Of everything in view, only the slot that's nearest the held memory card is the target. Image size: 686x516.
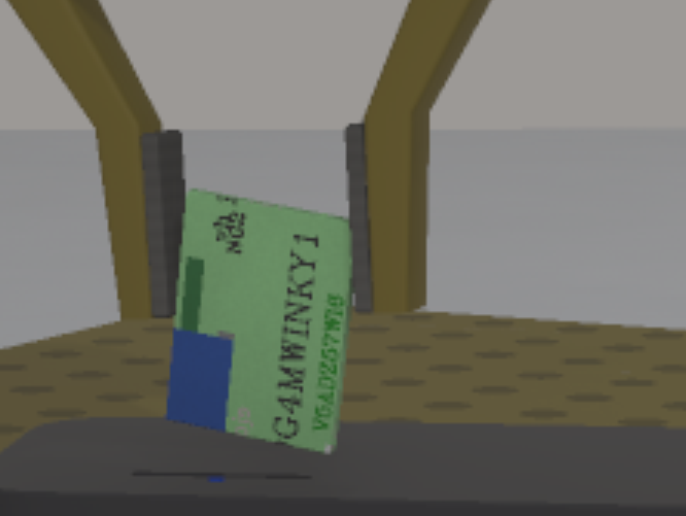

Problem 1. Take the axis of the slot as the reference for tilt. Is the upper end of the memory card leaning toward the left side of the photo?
No
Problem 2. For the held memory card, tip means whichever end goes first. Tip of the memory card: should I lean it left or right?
Right.
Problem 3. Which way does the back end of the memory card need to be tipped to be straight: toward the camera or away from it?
The back end needs to be tipped away from the camera.
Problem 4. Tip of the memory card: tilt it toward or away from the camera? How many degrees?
Toward, 8°
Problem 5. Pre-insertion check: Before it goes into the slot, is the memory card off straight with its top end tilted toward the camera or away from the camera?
Its top end is tilted 8° toward the camera.
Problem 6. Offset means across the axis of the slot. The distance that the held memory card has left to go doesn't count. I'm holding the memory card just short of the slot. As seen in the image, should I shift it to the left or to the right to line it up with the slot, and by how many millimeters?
To the left, 4 mm
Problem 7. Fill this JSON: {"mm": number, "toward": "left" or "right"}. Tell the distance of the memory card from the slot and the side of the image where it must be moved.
{"mm": 4, "toward": "left"}
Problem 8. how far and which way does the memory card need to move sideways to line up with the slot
4 mm left
